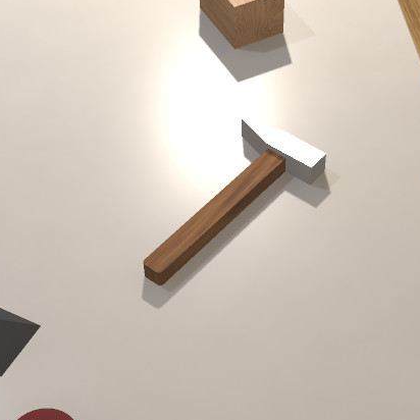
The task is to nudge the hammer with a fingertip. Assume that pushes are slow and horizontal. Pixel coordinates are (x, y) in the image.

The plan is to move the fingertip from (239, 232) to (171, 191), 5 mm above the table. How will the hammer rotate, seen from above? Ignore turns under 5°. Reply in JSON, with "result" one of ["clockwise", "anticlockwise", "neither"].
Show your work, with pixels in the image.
In the image, it goes mostly left.
The center of mass is at (279, 159). Projected to the push's height, it's at (278, 164).
The push's line passes below the center of mass.
Pushing left, below the center of mass, turns it clockwise.
Answer: {"result": "clockwise"}
